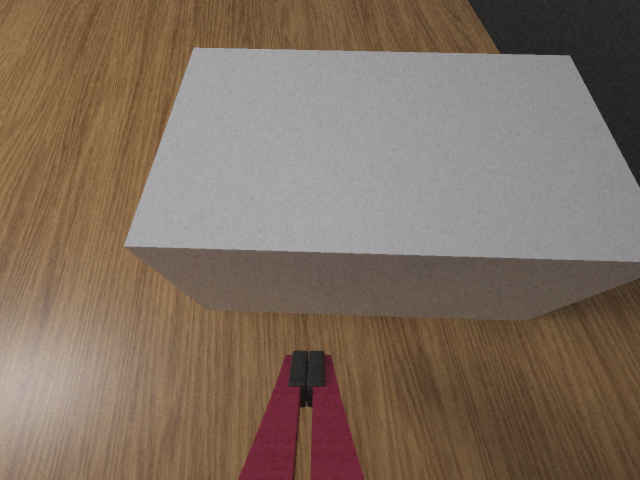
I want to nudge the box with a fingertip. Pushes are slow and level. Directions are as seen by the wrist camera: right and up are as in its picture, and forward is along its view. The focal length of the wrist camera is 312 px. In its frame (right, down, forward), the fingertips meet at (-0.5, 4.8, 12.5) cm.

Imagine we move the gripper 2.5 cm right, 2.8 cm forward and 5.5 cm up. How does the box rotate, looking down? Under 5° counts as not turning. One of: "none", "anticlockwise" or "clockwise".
none
